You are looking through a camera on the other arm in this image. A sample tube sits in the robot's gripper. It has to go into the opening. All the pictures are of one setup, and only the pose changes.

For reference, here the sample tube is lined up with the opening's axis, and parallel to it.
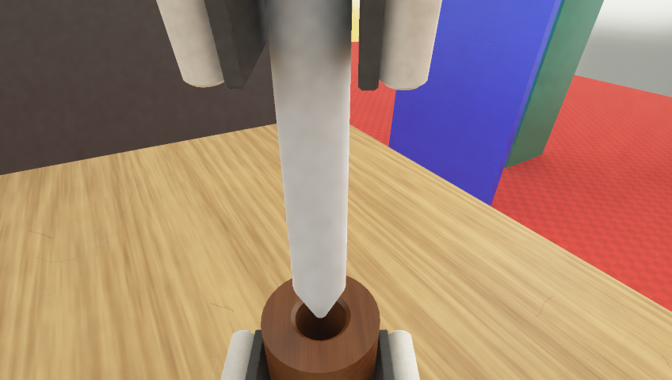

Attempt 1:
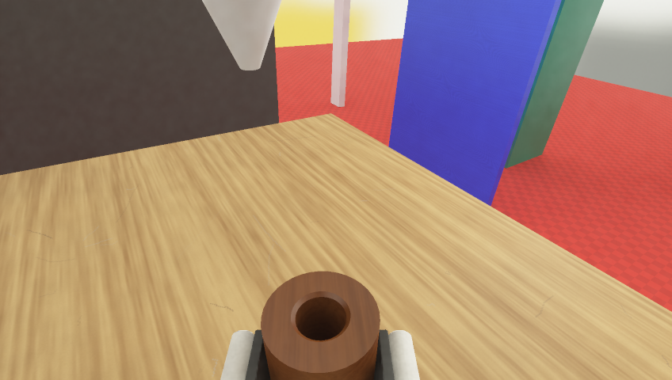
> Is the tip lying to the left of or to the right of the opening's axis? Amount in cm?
left, 0.8 cm
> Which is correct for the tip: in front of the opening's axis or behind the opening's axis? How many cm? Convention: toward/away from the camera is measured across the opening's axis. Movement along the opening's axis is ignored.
behind, 0.1 cm
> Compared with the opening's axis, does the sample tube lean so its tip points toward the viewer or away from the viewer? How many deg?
away, 2 degrees
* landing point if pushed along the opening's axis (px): (282, 314)

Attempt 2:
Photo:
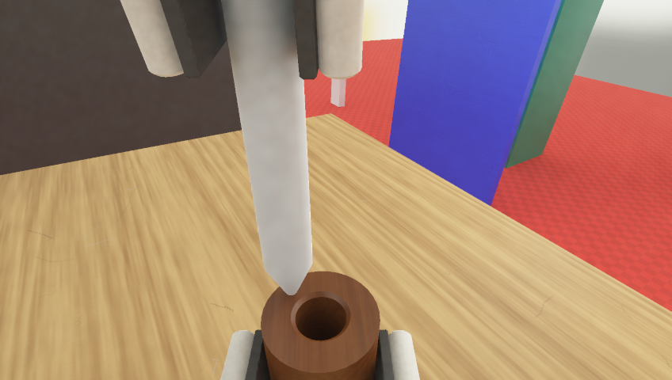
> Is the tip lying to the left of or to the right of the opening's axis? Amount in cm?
left, 0.6 cm
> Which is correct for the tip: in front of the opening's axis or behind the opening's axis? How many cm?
behind, 0.7 cm
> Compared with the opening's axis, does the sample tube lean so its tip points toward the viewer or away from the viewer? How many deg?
0 degrees
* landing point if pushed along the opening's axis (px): (291, 291)

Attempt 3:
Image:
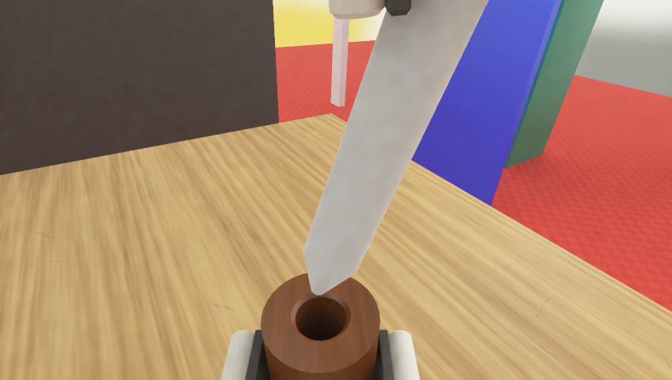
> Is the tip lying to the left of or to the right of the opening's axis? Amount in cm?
0.0 cm
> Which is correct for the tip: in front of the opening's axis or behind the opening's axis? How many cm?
in front, 0.2 cm
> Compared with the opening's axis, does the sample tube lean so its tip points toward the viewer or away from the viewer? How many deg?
away, 2 degrees
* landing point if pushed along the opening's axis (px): (319, 321)

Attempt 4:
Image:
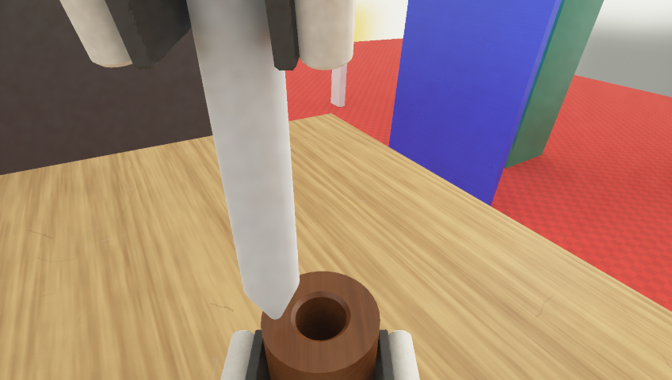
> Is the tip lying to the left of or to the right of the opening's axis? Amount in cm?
left, 0.9 cm
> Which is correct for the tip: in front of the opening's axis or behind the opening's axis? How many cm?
in front, 0.1 cm
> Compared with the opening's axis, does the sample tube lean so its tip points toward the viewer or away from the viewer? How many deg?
toward, 1 degree
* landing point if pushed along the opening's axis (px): (277, 324)

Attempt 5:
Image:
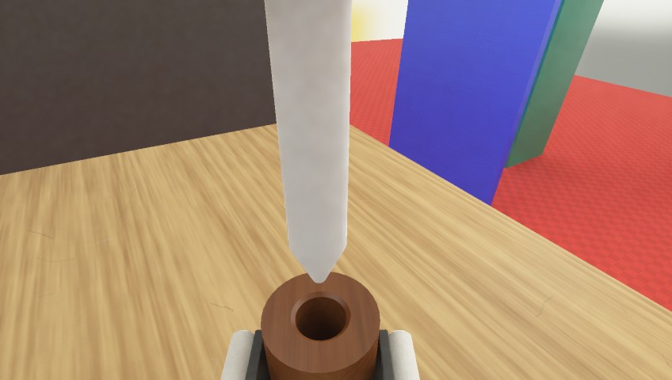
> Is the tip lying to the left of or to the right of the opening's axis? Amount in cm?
0.0 cm
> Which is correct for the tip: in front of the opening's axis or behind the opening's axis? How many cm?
0.0 cm
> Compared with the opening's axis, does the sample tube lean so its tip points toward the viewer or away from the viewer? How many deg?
0 degrees
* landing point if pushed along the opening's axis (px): (320, 314)
